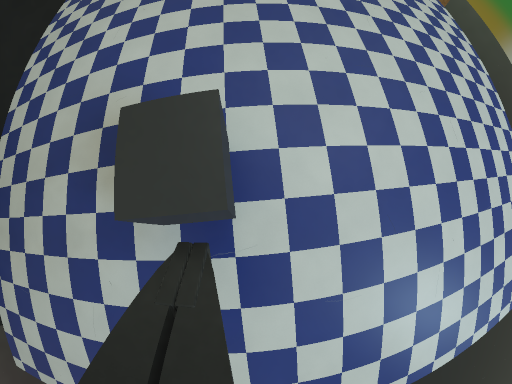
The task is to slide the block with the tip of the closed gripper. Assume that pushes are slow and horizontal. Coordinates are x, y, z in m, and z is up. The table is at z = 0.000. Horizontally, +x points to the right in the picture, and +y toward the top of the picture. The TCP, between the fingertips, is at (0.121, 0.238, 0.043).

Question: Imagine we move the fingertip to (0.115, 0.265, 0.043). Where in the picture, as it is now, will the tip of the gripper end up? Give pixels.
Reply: (185, 199)

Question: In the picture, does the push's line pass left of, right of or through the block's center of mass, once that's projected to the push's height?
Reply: Through it

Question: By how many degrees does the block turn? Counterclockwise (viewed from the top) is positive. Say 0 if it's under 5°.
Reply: 0

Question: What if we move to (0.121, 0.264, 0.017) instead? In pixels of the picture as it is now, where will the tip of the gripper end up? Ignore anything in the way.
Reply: (205, 207)

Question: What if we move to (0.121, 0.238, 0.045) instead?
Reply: (194, 254)

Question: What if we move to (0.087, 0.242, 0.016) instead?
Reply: (155, 240)

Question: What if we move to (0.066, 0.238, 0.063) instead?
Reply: (83, 247)
